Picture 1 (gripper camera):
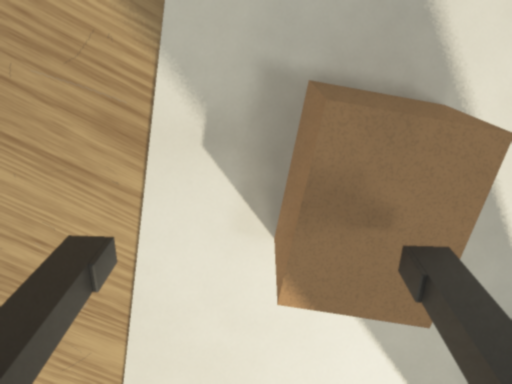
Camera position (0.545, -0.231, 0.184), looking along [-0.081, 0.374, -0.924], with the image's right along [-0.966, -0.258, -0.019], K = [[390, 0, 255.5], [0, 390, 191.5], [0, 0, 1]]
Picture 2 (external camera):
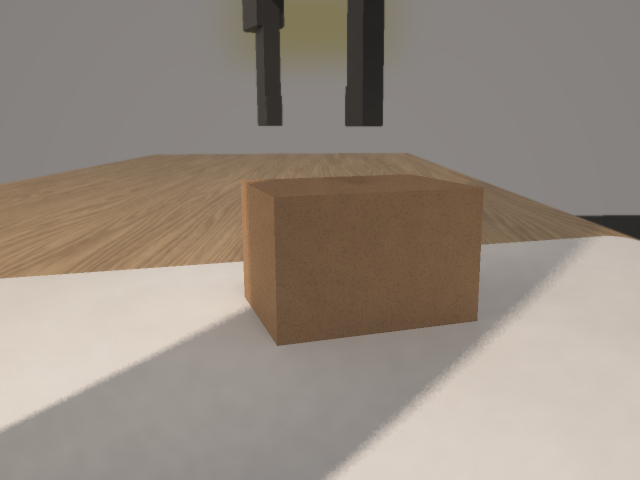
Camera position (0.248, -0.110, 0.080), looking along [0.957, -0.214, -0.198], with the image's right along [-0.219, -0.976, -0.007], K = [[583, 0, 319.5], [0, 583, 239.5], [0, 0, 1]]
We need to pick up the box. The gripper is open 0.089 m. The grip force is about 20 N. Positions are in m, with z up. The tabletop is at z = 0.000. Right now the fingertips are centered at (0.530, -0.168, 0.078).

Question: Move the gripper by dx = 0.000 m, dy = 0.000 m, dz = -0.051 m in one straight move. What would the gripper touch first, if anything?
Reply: The box
